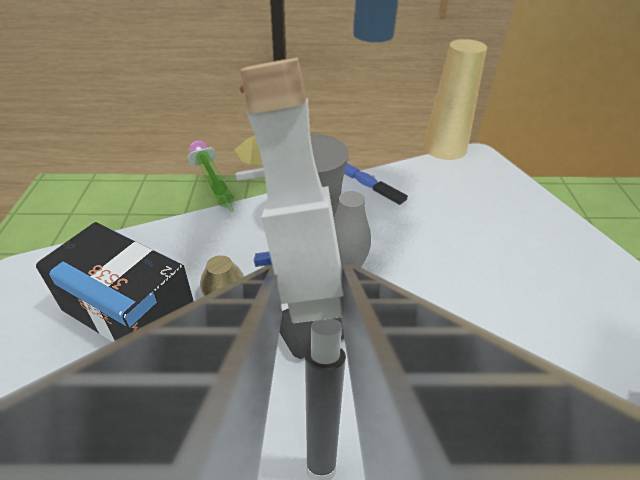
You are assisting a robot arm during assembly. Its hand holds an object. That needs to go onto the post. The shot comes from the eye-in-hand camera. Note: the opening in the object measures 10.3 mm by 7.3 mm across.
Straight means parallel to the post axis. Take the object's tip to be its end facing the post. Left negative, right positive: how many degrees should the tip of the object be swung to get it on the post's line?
-10°
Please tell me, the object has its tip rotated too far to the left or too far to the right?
Too far to the right.
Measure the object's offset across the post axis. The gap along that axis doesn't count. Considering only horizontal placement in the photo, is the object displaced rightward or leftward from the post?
It's displaced leftward.
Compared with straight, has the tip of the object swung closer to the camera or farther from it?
closer
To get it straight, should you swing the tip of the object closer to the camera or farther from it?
farther
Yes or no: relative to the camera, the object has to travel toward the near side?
No
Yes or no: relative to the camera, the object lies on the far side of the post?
No
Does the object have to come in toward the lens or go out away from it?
out
